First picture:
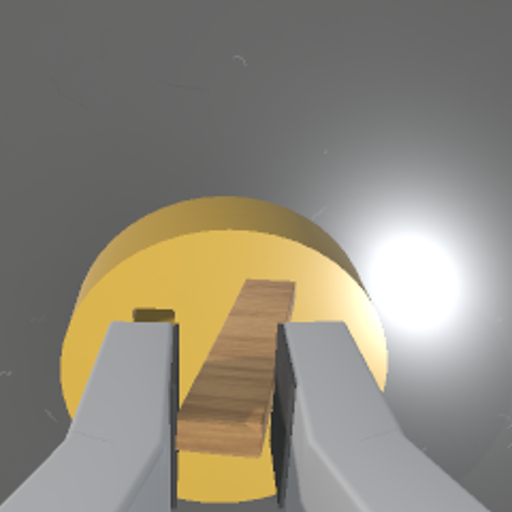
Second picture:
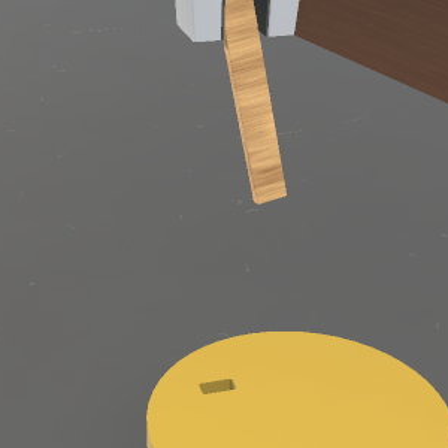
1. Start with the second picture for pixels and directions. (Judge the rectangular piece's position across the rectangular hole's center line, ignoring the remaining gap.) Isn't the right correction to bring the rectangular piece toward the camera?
Yes
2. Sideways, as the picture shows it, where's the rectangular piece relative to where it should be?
Too far right
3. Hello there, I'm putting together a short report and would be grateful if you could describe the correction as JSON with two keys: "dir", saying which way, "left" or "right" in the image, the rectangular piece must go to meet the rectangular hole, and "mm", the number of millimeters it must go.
{"dir": "left", "mm": 14.2}
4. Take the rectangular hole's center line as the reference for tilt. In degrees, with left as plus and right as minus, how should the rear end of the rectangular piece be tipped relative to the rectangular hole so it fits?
-13.8°
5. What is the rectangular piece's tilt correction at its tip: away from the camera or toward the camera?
The tip needs 6.9° away from the camera.
